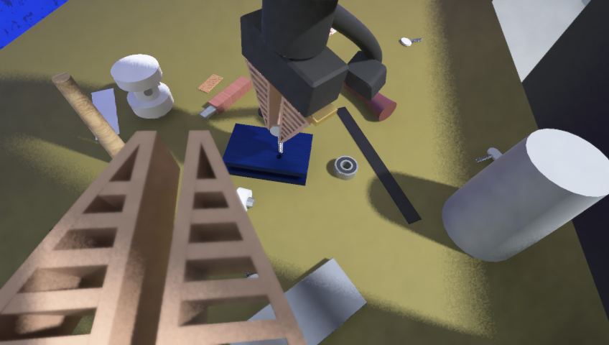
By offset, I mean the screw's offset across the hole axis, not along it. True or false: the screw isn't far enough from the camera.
False
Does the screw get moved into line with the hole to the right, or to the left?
left
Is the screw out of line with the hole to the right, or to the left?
right
